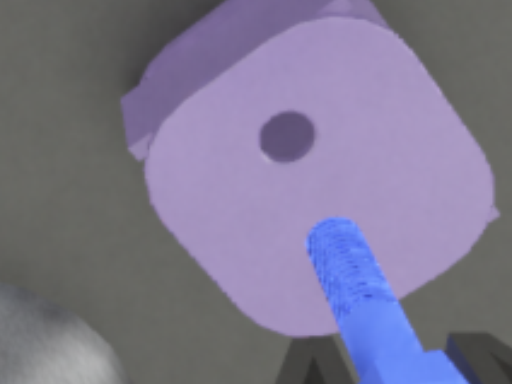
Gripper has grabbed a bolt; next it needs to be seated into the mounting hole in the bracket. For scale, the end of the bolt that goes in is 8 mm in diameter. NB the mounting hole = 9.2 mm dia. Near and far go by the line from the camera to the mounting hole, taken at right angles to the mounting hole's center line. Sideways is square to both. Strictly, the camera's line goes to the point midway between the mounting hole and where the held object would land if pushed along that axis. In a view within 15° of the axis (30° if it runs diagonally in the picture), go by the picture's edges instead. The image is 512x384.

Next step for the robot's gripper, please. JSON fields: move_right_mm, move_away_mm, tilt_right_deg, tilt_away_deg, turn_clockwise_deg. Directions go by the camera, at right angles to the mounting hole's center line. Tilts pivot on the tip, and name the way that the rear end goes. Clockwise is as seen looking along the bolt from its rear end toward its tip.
{"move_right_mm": 0.2, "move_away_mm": -0.3, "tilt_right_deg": 0, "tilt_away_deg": 0, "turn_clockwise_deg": 0}
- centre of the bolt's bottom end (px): (333, 240)
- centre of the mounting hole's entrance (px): (287, 139)
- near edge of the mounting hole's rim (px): (277, 116)
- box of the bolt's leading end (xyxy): [305, 216, 360, 263]
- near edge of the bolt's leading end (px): (323, 218)
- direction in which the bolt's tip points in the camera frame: [-0.04, -0.46, 0.89]
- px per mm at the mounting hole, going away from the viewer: 5.4
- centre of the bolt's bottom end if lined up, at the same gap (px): (333, 238)
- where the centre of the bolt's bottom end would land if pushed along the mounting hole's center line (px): (287, 141)
